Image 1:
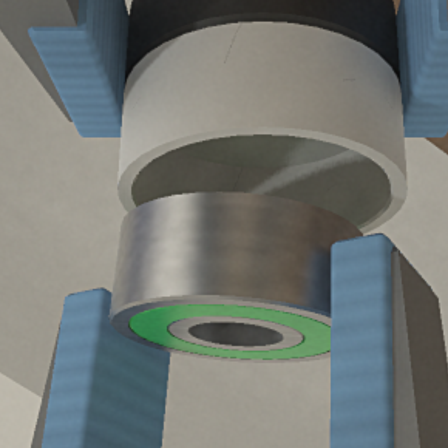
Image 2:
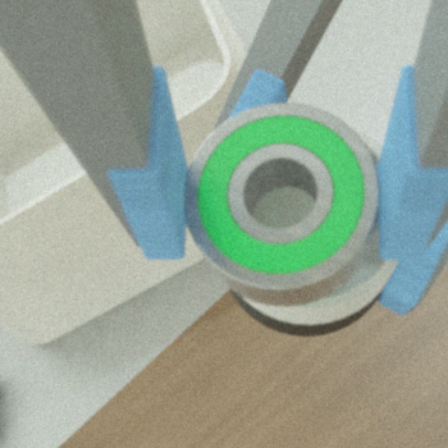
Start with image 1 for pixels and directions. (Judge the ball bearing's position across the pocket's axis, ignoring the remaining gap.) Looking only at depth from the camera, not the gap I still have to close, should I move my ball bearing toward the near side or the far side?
Toward the near side.

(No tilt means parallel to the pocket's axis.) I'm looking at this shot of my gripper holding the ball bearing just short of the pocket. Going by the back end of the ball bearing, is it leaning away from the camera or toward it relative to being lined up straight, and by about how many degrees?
Away from the camera, 3°

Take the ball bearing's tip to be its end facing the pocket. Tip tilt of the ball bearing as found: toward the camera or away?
As found, the tip is tilted 3° toward the camera.

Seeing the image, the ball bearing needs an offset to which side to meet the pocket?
The right

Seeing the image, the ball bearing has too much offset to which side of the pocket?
The left

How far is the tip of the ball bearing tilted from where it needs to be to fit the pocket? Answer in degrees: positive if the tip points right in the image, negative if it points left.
+4°

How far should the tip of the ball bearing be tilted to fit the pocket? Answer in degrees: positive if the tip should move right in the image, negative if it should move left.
-4°

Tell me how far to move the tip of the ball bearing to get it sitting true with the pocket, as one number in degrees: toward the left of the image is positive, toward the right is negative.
4°
